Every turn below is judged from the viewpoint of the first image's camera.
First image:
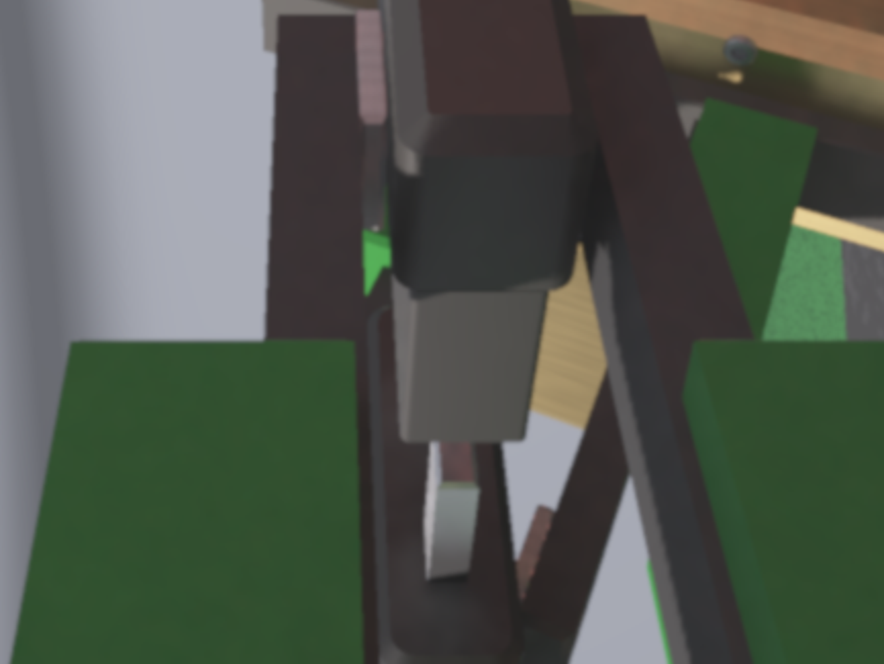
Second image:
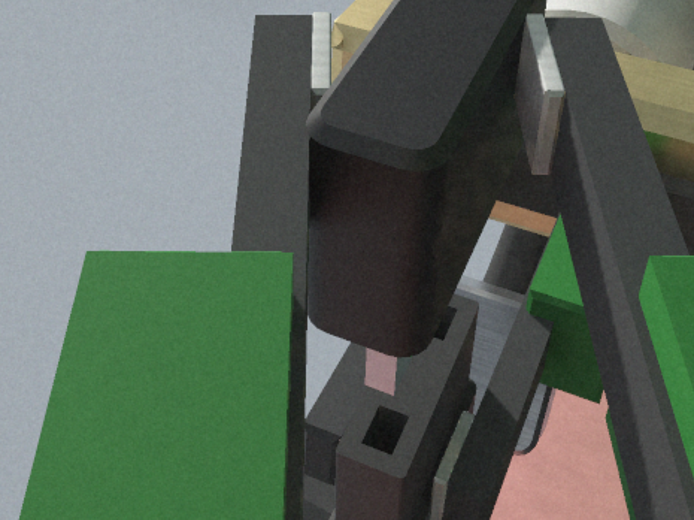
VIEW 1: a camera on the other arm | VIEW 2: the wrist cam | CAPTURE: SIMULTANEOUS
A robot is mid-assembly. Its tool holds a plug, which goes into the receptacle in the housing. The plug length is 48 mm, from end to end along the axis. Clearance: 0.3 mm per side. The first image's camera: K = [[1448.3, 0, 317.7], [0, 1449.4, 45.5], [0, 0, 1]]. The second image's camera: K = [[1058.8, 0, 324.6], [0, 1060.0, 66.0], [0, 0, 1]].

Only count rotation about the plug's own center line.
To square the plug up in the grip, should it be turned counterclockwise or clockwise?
Clockwise
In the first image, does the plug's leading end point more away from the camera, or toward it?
Toward
